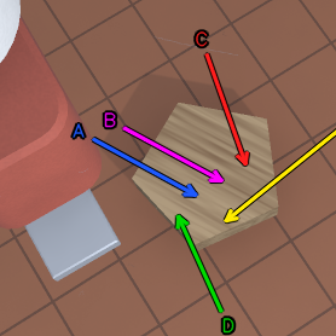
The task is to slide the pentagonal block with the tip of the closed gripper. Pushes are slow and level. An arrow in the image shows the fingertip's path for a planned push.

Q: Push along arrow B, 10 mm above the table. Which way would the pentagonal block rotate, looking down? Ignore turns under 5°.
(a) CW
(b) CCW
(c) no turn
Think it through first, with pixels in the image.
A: The push goes from (124, 128) to (221, 180).
In the image, it goes mostly right.
The center of mass is at (210, 174).
The push's line passes through the center of mass.
Pushing right, through the center of mass, slides it with almost no turn.
Answer: c
